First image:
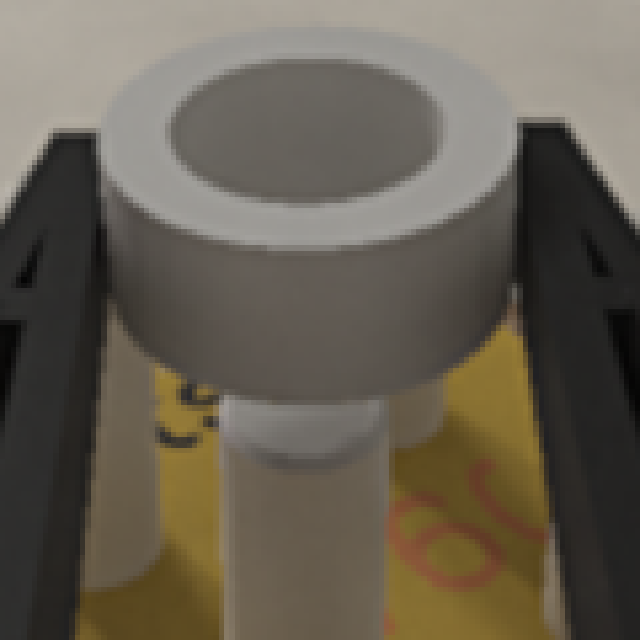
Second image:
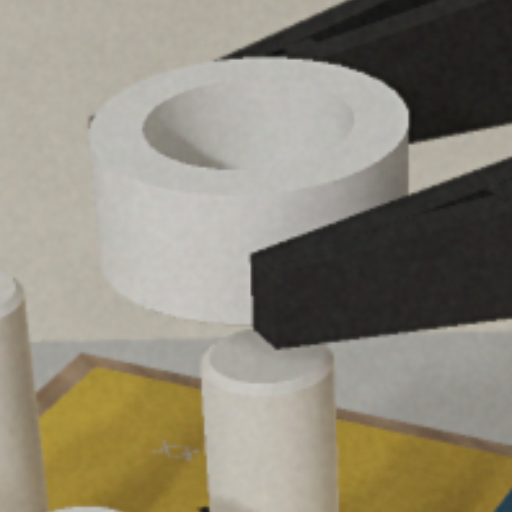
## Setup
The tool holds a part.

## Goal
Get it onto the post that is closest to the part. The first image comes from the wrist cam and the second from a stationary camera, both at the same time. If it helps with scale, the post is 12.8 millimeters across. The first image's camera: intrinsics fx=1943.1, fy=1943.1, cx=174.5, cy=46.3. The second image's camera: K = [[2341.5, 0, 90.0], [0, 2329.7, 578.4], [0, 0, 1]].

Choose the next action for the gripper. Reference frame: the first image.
It's lined up and straight, so push it straight on.
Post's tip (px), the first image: x=304, y=405
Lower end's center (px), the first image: x=310, y=278
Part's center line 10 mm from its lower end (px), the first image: x=307, y=161
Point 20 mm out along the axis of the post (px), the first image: x=304, y=180
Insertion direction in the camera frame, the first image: [0.03, 0.87, 0.49]
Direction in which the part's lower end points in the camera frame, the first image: [0.06, 0.87, 0.49]
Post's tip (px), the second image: x=266, y=354
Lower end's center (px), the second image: x=253, y=250
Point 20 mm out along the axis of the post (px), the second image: x=257, y=162
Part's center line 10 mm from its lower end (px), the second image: x=249, y=152
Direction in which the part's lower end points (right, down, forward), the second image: [0.08, 0.81, 0.58]
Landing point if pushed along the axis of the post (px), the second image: x=258, y=354
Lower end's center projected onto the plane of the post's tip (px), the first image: x=310, y=399
